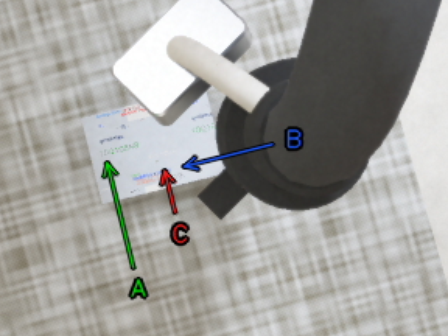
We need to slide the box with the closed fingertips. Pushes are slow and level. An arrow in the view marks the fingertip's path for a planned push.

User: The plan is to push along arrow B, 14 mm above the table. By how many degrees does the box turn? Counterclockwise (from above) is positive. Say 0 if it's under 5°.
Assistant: -23
